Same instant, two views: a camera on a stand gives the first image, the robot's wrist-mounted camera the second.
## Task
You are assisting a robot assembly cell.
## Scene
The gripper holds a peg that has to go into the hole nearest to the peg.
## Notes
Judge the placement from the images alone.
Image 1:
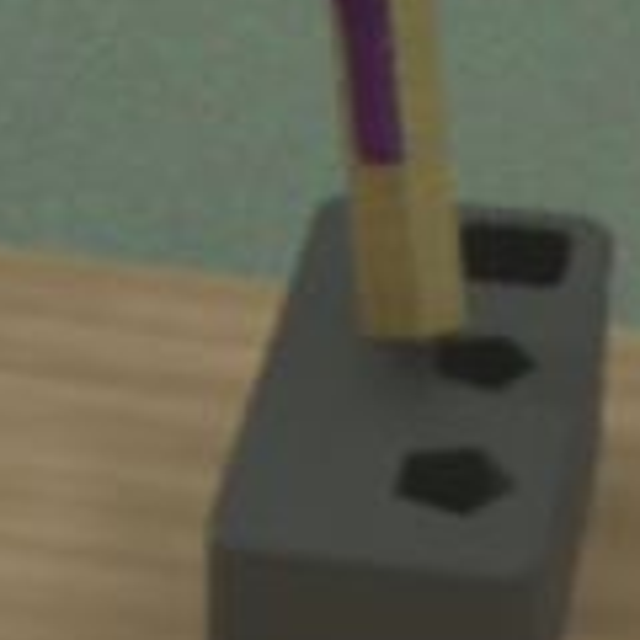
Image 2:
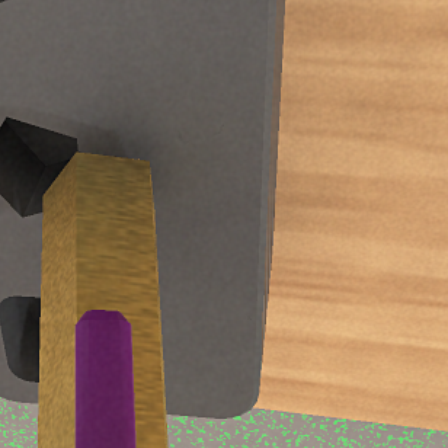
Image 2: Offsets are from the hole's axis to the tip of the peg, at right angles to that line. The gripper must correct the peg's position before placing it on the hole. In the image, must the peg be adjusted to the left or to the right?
To the left

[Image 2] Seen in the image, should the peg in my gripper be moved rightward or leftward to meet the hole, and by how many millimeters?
Leftward, 9 mm

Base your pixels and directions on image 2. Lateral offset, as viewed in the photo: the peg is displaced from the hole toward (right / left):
Right

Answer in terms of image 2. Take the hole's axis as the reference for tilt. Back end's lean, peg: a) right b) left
a

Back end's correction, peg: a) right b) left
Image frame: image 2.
b

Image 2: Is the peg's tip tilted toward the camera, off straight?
Yes.

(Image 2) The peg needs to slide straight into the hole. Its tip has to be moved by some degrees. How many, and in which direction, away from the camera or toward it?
13 degrees, away from the camera.

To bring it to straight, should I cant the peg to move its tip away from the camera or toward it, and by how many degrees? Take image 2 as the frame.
Tip away from the camera, 13°

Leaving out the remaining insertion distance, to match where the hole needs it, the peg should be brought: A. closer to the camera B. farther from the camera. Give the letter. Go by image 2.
B

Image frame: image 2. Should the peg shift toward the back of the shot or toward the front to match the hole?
Toward the back
